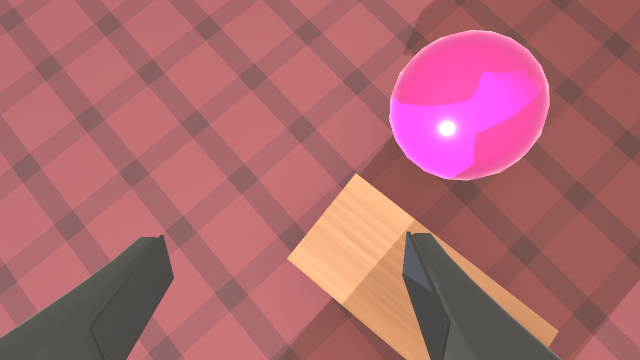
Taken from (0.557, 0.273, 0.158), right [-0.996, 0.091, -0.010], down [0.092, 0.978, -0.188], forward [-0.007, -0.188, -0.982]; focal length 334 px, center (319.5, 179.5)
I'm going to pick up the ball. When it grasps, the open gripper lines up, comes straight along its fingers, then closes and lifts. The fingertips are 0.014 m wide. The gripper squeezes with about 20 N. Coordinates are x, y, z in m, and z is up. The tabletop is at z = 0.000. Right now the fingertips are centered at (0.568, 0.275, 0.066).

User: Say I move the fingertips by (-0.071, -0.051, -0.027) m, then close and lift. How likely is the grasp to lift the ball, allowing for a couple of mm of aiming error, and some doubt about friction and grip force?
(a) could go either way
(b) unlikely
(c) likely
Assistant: c
